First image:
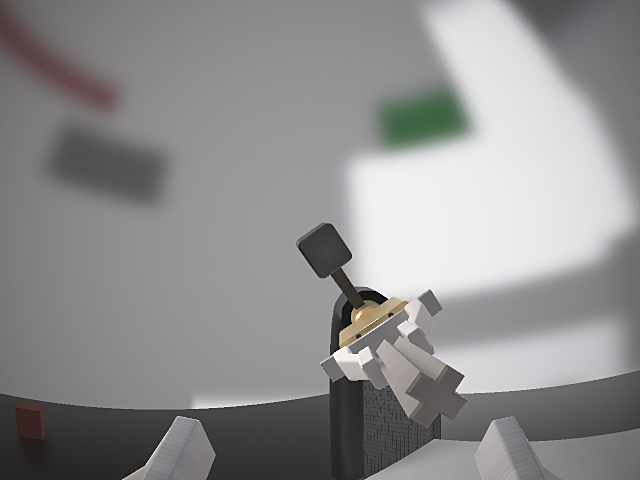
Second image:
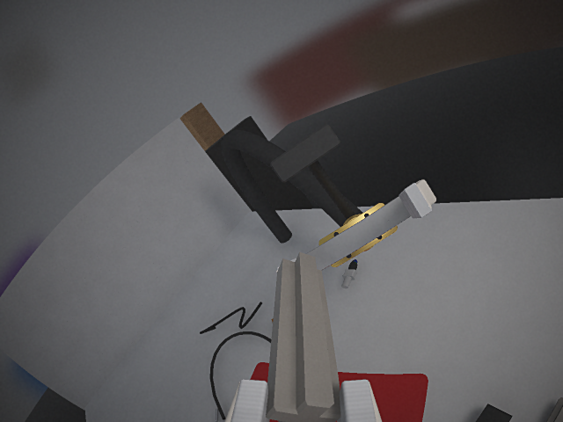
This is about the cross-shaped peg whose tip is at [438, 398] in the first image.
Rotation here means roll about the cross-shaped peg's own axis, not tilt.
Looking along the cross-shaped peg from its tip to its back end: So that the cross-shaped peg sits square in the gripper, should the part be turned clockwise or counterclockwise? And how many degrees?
Clockwise, 22.1°
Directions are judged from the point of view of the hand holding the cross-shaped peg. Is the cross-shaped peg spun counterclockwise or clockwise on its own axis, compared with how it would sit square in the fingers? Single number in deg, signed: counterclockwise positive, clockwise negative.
-22.1
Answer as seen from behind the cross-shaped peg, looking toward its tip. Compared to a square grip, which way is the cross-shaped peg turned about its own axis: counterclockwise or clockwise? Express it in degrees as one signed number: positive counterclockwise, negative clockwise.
-22.1
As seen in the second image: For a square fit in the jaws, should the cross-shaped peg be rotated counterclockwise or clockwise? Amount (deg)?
Counterclockwise, 22.1°
